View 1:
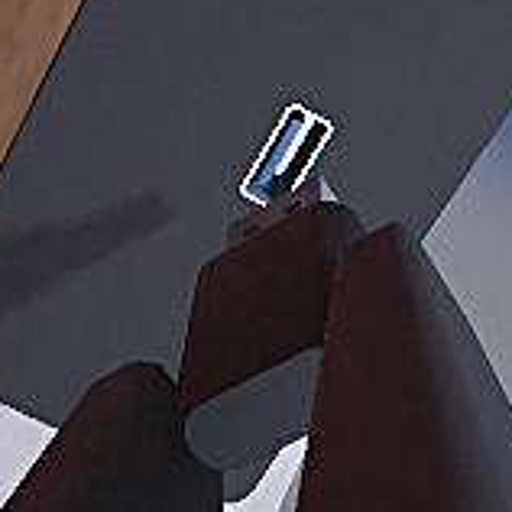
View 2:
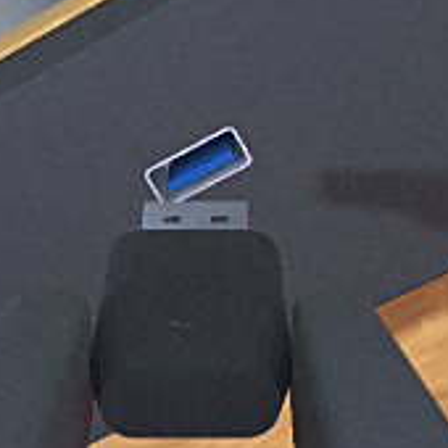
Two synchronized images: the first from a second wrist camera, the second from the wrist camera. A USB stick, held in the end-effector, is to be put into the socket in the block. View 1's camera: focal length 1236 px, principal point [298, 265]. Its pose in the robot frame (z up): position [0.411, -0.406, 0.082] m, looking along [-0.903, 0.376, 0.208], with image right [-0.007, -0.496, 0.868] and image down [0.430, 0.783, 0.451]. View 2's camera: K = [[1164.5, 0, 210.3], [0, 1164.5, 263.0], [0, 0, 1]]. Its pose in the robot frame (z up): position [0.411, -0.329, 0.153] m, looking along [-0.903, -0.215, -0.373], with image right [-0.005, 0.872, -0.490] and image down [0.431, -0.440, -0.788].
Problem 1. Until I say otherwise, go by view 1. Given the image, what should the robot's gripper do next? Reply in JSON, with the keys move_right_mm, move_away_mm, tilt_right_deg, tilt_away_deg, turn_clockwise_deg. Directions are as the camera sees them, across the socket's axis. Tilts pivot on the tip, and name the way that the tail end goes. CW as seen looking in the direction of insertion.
{"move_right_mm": -0.1, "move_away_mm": -0.2, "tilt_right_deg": 0, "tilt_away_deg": 0, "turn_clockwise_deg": -29}
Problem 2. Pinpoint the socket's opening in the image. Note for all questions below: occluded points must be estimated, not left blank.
[286, 159]
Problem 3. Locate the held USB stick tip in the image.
[284, 215]
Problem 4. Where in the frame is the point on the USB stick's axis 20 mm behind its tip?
[279, 296]
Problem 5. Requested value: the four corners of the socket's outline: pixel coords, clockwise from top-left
[293, 106], [330, 126], [279, 210], [242, 190]
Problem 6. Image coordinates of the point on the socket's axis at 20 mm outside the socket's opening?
[283, 224]
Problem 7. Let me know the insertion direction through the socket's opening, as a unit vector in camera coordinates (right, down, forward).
[0.01, -0.43, 0.90]
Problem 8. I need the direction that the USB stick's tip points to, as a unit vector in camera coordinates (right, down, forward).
[0.01, -0.43, 0.90]
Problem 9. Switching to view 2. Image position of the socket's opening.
[198, 167]
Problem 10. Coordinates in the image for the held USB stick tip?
[196, 218]
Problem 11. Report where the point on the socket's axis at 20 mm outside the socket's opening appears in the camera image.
[195, 229]
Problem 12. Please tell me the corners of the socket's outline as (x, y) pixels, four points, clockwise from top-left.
[146, 173], [230, 128], [250, 161], [166, 205]
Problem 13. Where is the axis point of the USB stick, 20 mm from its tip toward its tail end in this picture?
[193, 296]
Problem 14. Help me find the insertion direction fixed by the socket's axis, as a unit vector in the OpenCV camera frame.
[0.00, -0.43, 0.90]
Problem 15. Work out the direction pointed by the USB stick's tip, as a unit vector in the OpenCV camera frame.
[0.00, -0.43, 0.90]
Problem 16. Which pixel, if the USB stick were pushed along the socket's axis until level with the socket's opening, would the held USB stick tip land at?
[198, 166]
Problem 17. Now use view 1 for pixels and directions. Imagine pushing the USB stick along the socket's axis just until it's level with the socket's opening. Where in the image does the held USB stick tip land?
[286, 160]
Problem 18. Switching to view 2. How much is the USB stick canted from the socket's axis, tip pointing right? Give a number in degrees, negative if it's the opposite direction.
0
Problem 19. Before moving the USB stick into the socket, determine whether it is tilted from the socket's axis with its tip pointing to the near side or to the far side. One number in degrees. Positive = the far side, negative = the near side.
0
